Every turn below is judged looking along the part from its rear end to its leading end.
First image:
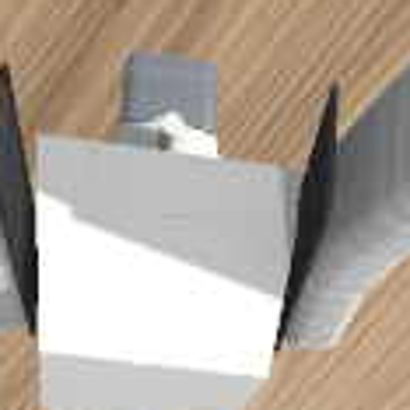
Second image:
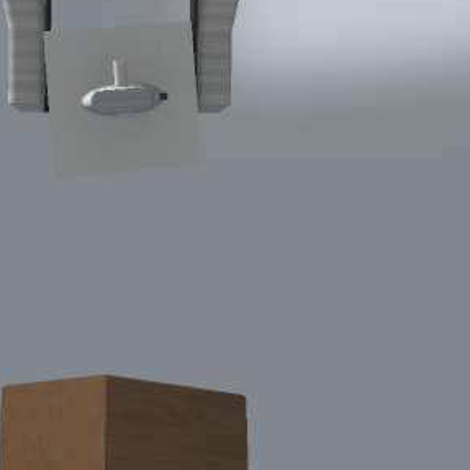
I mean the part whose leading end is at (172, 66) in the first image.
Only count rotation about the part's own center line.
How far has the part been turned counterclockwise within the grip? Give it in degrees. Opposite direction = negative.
-5
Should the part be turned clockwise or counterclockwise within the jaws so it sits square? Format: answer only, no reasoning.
counterclockwise
